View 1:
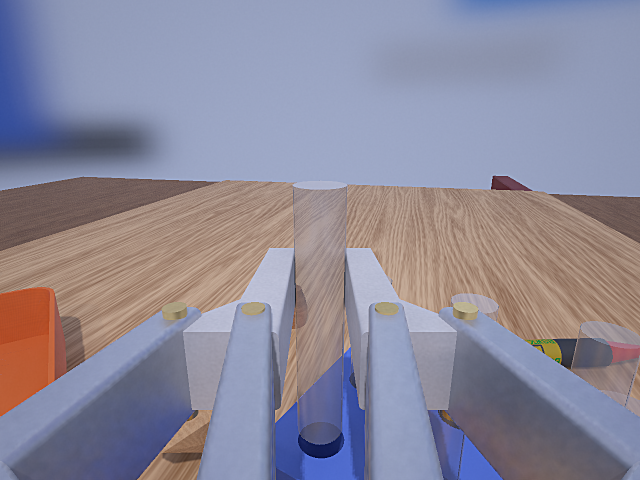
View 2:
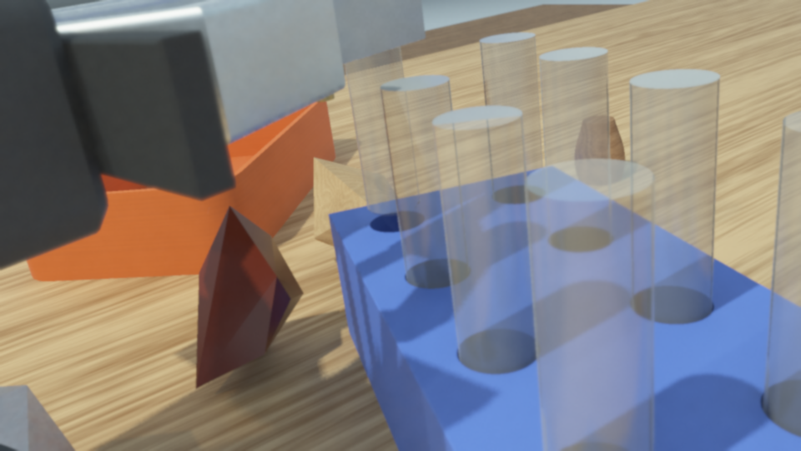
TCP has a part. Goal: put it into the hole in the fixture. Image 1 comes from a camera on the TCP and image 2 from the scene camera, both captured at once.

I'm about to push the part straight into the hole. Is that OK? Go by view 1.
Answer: Yes. It's lined up and straight, so slide it straight in.
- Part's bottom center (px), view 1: (320, 428)
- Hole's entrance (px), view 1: (321, 439)
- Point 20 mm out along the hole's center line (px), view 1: (321, 391)
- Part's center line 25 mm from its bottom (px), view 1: (320, 366)
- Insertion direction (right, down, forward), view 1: [0.00, 0.96, 0.29]
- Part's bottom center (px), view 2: (394, 206)
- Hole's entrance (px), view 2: (397, 221)
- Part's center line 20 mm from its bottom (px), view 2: (384, 140)
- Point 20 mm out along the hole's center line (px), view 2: (388, 155)
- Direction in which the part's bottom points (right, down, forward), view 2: [0.13, 0.92, 0.37]
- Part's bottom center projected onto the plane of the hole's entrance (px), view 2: (396, 221)
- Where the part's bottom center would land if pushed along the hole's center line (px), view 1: (320, 439)
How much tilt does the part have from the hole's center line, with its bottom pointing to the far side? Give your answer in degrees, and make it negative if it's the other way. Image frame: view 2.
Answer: 0
